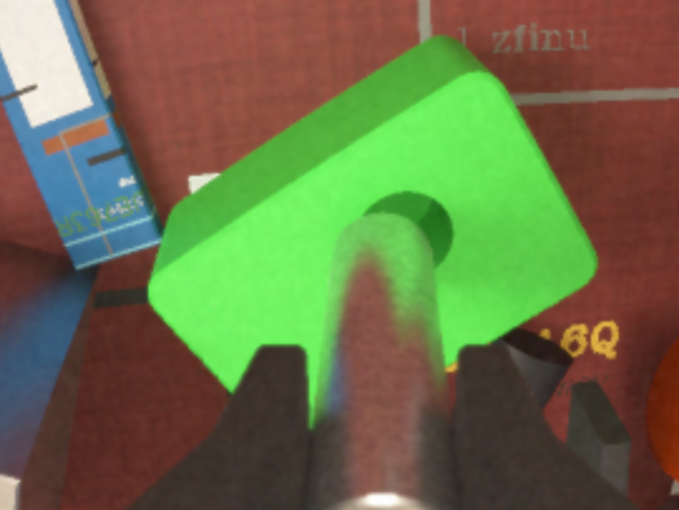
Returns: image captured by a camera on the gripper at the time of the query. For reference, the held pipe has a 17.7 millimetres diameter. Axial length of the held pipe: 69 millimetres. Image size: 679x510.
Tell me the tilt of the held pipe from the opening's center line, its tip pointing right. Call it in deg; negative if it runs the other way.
6
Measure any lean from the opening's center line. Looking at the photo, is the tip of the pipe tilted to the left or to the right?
To the right.
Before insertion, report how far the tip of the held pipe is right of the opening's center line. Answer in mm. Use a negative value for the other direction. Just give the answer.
-5.0
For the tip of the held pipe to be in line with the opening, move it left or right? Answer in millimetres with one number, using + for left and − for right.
-5.0
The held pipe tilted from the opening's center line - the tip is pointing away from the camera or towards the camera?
away
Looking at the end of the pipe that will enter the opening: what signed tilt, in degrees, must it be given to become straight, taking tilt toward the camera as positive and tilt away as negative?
2°
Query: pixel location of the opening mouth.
(404, 237)
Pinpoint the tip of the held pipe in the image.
(382, 258)
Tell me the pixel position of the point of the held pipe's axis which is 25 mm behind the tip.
(382, 334)
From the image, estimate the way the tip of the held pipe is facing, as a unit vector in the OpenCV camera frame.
[0.00, -0.49, 0.87]
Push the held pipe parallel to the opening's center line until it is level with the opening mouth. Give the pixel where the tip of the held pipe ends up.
(377, 241)
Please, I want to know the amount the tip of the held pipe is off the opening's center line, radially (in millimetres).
5.0 mm
